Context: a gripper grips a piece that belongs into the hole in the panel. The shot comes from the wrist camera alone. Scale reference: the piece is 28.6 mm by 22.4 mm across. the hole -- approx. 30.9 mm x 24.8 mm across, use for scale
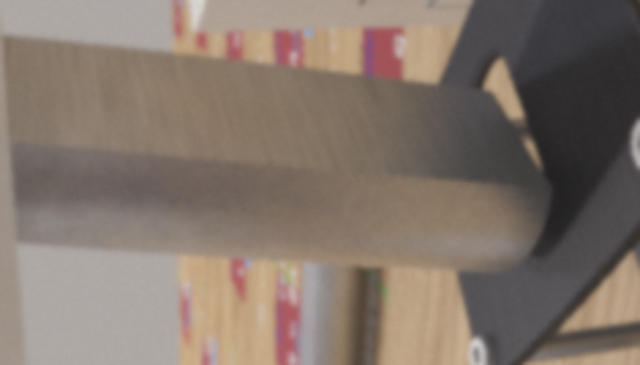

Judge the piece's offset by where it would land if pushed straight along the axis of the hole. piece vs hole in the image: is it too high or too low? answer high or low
low
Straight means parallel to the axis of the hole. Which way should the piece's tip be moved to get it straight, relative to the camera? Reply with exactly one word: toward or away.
toward
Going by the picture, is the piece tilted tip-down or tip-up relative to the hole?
tip-down
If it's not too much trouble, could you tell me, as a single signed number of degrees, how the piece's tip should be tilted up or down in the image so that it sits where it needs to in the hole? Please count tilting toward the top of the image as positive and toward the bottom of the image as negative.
+7°
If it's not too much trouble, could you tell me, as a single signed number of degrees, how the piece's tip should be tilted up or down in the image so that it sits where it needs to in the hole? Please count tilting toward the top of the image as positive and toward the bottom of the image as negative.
+7°
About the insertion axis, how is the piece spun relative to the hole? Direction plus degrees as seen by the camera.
CCW 17°
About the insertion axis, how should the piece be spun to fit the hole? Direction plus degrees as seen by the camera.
CW 17°
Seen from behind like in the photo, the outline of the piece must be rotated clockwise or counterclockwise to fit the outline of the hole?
clockwise
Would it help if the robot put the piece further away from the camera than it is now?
Yes
